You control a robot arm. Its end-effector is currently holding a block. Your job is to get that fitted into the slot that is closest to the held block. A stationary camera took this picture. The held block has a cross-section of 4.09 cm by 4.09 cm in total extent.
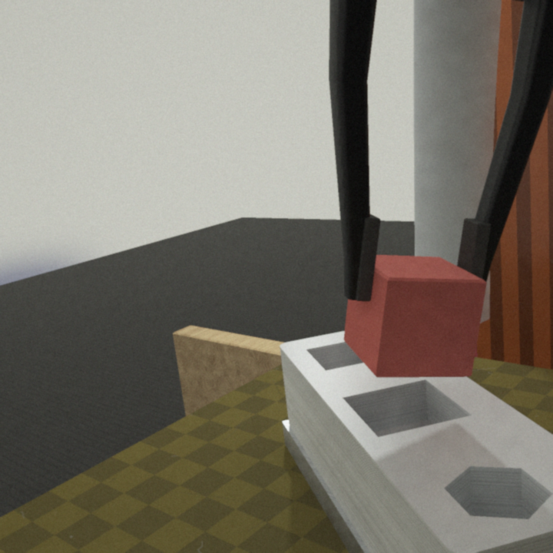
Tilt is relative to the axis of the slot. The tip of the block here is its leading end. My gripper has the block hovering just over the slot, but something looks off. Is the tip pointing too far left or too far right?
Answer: Too far left.

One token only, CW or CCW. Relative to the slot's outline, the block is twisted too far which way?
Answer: CW

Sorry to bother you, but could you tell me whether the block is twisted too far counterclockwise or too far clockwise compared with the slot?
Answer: Clockwise

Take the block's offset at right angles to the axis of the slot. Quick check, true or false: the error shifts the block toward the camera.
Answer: True

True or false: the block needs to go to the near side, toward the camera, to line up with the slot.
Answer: False

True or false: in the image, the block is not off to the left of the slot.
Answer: True
